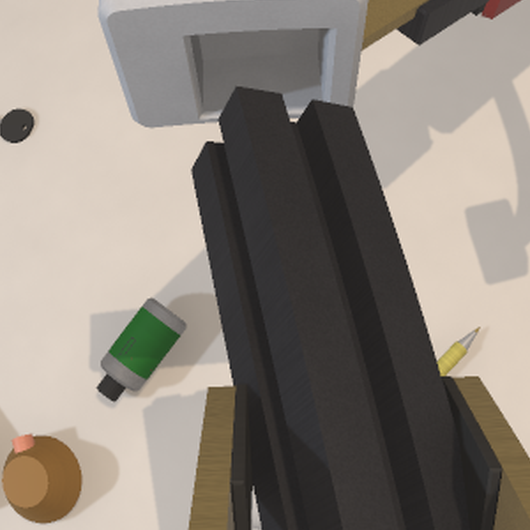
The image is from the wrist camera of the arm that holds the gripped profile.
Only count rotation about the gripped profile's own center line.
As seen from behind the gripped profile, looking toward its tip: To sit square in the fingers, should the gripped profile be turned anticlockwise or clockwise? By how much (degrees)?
Anticlockwise, 26°
